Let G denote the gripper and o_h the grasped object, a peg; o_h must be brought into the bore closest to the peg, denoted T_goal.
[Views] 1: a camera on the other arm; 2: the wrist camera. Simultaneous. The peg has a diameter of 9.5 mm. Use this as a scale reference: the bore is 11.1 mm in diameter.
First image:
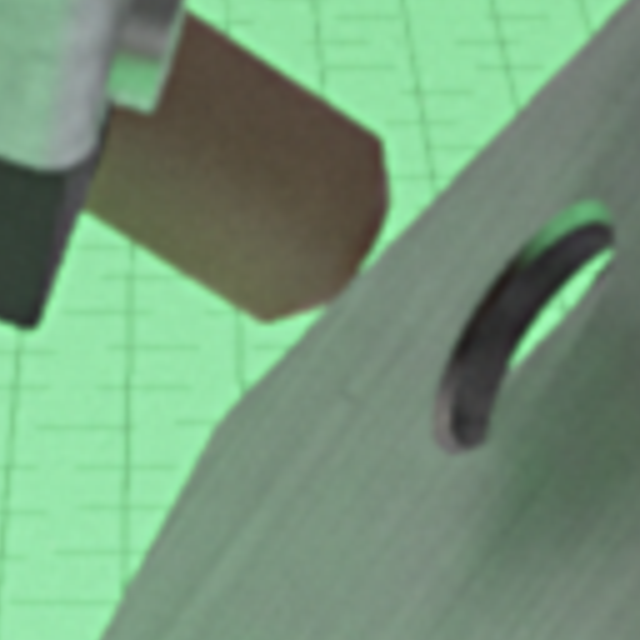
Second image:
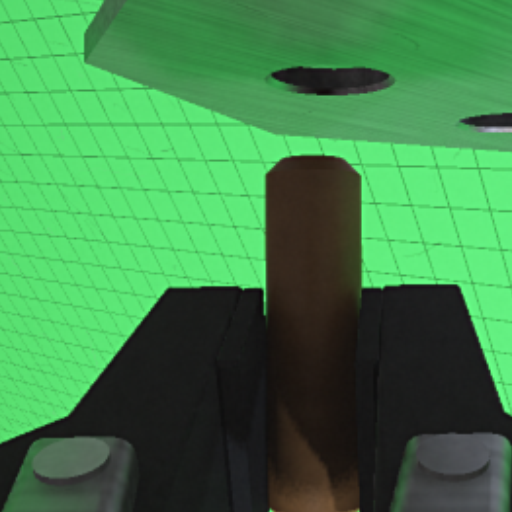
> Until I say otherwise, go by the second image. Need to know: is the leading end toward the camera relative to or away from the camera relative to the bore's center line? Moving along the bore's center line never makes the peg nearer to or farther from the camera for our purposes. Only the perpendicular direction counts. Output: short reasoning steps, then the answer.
The second image: leading end at (312, 159), bore at (330, 81)
The first image: leading end at (347, 247), bore at (521, 327)
Let g be the gap along the axis, d the offset away from the second image's camera, and s the offset to the right in the second image
s ≈ -1.8 mm
In the second image it looks 7.6 mm out along the axis: 0.97 g + 0.23 d = 7.6
In the first image it looks 1.2 mm across the axis (down is positive): 0.59 d + 0.81 s = 1.2
Solving: g = 6.8 mm, d = 4.5 mm
So: away

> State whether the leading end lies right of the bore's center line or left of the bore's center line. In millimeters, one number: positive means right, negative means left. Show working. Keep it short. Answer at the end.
Leading end at (312, 159), bore at (330, 81)
Gap along the axis ≈ 6.8 mm
Pushed straight in, it lands at (312, 91)
Its miss has a component of 18.4 px left
Scale that way ≈ 10.42 px/mm
Offset = 18.4 / 10.42 = 1.8 mm
So: -1.8
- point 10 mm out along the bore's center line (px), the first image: (330, 203)
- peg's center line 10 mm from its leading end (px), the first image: (155, 123)
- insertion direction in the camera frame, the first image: [0.80, 0.48, 0.36]
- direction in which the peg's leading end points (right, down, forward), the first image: [0.80, 0.47, 0.36]
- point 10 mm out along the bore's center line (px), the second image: (331, 186)
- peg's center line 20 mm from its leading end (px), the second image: (315, 362)
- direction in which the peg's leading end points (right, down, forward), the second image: [-0.01, -1.00, 0.02]
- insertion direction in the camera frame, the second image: [-0.01, -1.00, 0.03]
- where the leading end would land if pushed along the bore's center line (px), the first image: (473, 330)

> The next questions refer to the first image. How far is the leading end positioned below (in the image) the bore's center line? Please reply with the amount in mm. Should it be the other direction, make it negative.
+1.2
